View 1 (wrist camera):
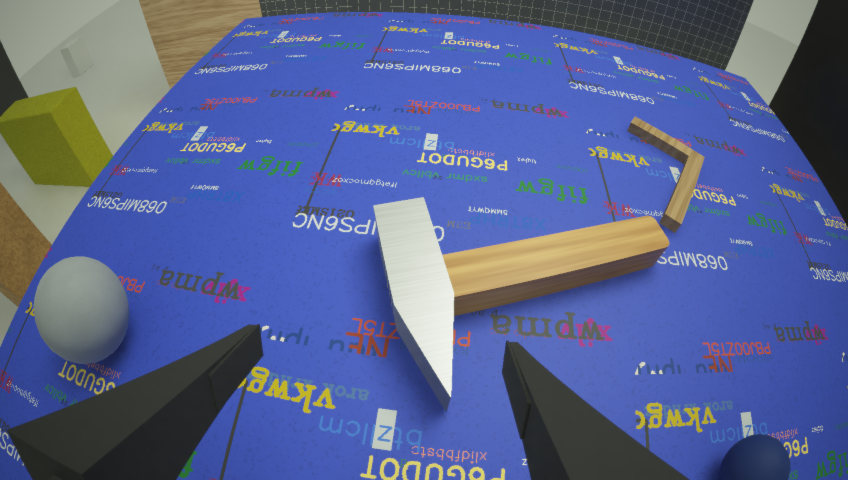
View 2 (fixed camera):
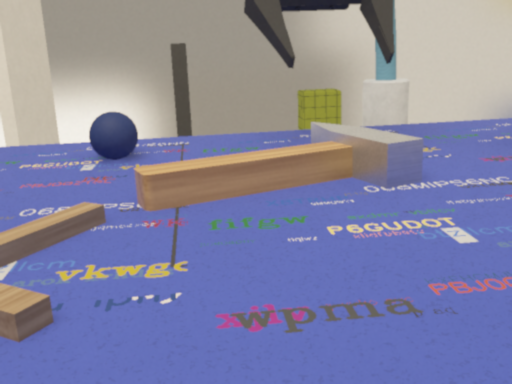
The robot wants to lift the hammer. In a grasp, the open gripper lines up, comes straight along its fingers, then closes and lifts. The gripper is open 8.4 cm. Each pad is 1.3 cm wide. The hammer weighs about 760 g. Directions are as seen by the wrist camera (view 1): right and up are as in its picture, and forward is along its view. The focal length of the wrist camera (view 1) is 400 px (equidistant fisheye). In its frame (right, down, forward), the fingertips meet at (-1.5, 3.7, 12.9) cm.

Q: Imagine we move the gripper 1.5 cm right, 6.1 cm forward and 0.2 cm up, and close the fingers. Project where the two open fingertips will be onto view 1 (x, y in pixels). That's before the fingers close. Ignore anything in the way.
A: (338, 306) and (509, 315)

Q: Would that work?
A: No.

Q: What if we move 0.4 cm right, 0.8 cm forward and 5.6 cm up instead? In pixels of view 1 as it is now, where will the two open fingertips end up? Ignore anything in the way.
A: (277, 183) and (510, 191)

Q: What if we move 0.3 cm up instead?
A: (261, 331) and (504, 348)

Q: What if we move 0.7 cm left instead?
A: (245, 338) and (484, 357)

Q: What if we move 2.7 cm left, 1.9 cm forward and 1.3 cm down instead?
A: (224, 354) and (423, 376)

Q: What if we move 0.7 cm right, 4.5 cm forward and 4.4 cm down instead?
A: (318, 405) and (495, 416)

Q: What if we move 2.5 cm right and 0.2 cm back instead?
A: (328, 345) and (575, 354)

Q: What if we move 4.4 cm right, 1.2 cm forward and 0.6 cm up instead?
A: (388, 321) and (607, 326)

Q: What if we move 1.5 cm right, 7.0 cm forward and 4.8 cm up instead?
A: (340, 213) and (506, 221)
